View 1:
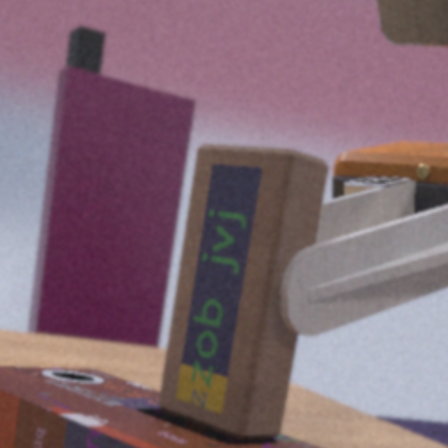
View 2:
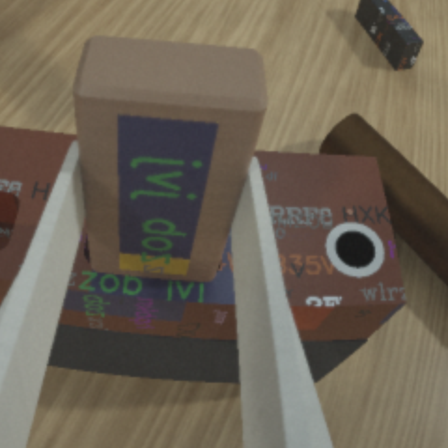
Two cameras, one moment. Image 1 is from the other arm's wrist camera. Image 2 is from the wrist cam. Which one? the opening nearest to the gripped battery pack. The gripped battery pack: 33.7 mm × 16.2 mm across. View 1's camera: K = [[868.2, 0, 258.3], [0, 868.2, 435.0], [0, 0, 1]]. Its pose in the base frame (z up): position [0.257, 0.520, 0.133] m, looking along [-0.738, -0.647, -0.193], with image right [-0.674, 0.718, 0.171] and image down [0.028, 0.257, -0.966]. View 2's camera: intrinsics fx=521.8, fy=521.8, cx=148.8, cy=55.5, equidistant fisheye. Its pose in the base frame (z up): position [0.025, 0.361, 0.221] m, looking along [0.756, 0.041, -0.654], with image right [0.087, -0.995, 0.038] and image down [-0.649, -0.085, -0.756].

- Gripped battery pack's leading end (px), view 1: (217, 423)
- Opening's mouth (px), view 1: (205, 425)
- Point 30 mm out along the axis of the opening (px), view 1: (224, 311)
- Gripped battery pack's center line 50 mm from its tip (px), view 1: (248, 234)
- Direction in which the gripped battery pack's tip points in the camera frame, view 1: [-0.17, 0.97, 0.19]
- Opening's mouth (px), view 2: (154, 239)
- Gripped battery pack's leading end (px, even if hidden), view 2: (154, 254)
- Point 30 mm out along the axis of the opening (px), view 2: (160, 179)
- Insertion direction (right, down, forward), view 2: [-0.04, 0.76, 0.65]
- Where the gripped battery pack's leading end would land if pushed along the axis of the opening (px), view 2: (154, 254)
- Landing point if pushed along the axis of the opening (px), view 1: (217, 424)
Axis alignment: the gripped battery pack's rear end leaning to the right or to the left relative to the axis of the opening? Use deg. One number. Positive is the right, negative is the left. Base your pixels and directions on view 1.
0
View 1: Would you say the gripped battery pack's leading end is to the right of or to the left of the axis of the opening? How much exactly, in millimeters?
Right, 3.0 mm
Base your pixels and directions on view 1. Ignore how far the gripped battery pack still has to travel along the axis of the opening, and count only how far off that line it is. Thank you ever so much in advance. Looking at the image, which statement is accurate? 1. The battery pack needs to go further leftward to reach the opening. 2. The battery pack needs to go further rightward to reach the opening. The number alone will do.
1
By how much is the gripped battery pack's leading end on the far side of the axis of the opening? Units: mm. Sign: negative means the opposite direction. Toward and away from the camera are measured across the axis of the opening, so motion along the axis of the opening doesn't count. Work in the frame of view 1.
3.7
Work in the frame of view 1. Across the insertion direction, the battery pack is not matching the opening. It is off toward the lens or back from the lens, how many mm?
Back from the lens, 3.7 mm.
